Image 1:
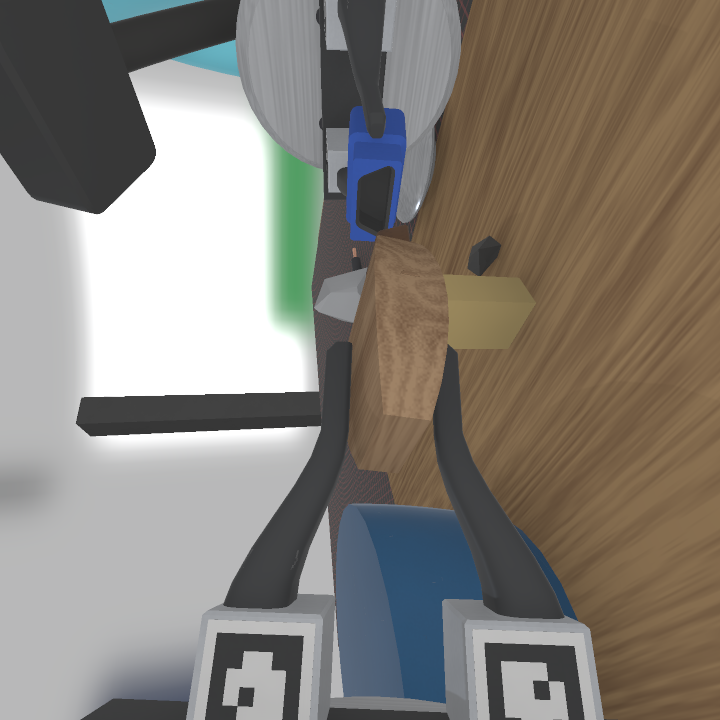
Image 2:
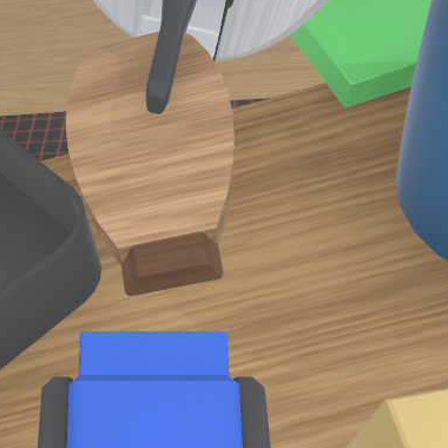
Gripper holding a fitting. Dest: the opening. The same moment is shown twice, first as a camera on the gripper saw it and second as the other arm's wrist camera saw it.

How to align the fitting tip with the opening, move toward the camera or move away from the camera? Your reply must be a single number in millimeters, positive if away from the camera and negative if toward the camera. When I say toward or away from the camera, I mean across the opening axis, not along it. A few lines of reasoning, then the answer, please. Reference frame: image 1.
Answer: Image 1: tip at (384,255), opening at (373,204)
Image 2: tip at (173,279), opening at (152,345)
Let g be the gap along the axis, d the offset away from image 1's camera, and s the offset to the right in image 1
s ≈ 2.7 mm
In image 1 it looks 12.1 mm out along the axis: 0.58 g + 0.82 d - 0.02 s = 12.1
In image 2 it looks 12.4 mm out along the axis: 0.93 g - 0.05 d - 0.38 s = 12.4
Solving: g = 14.7 mm, d = 4.4 mm
Answer: -4.4
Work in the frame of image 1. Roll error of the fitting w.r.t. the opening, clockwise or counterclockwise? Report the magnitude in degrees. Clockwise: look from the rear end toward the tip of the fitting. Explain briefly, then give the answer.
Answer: Across its tip, its midline runs from (371,252) to (396,257)
Matched to the opening, that would run from (371,254) to (397,256)
So it's rolled about 9° clockwise
Answer: clockwise, 9 degrees
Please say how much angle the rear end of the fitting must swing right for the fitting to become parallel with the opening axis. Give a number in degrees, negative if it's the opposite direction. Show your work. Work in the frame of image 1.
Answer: Tip at (384,255)
50 mm back along its center line: (390,422)
If it were straight, that would be at (387,439)
The difference has a component of 2.9 px right
At about 5.53 px/mm, that's 2.9 / 5.53 = 0.5 mm
Its rear end leans asin(0.5 / 50) = 1° that way, so its tip points left
Answer: -1
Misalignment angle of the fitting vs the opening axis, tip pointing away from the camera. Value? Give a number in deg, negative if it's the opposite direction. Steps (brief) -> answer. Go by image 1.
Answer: Tip at (384,255)
50 mm back along its center line: (390,422)
If it were straight, that would be at (387,439)
The difference has a component of 14.8 px toward the camera
At about 2.28 px/mm, that's 14.8 / 2.28 = 6.5 mm
Its rear end leans asin(6.5 / 50) = 7° that way, so its tip points away from the camera
Answer: 7
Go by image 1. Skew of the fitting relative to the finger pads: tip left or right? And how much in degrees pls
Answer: left, 1 degree
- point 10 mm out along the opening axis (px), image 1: (373,229)
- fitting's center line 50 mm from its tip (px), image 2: (138,72)
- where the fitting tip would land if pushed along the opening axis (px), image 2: (174,351)
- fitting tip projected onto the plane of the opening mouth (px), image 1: (383,218)
